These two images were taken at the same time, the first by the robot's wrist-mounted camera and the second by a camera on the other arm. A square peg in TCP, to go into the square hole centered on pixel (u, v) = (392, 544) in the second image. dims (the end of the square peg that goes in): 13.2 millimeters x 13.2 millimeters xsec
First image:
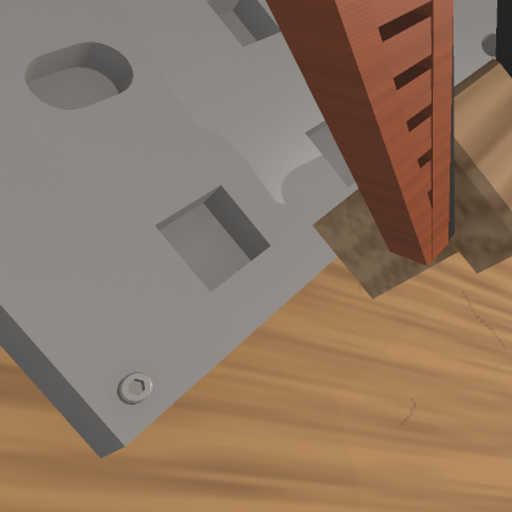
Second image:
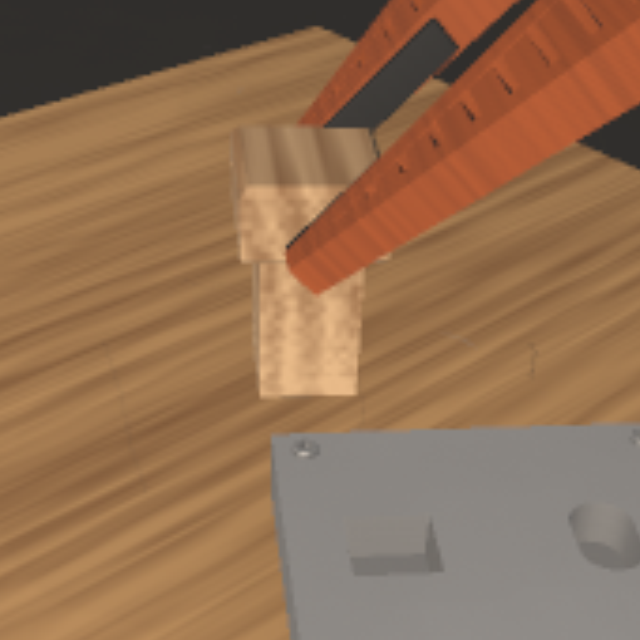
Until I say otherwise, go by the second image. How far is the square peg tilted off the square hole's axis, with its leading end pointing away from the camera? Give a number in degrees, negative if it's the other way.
0.4
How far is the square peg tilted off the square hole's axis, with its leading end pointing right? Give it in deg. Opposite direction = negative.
-0.4
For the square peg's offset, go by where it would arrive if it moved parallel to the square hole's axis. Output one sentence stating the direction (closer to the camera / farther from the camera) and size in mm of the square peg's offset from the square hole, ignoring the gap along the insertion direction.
The square peg is 2 mm closer to the camera.
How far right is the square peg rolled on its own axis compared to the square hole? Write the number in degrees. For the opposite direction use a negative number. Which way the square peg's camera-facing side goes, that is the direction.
0.0
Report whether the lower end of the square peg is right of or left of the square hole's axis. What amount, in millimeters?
Left, 15 mm
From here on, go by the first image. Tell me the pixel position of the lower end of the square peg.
[369, 237]
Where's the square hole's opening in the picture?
[216, 236]
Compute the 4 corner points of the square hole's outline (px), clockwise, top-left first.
[154, 225], [221, 185], [270, 245], [210, 292]
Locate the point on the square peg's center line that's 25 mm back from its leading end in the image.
[481, 163]
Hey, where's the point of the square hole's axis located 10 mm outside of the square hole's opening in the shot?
[240, 214]
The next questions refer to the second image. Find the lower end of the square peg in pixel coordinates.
[303, 370]
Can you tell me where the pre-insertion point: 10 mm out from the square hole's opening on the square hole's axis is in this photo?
[397, 495]
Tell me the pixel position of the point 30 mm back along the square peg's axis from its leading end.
[309, 161]
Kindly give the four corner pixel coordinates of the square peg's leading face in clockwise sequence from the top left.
[252, 345], [344, 344], [355, 396], [259, 398]
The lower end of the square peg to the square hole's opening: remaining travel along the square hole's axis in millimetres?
32 mm
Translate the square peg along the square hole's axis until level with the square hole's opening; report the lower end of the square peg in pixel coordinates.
[299, 547]
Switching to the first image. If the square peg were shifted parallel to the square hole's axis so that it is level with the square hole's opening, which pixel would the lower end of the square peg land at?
[269, 302]
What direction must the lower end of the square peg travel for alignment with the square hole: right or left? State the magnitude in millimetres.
Left, 12 mm
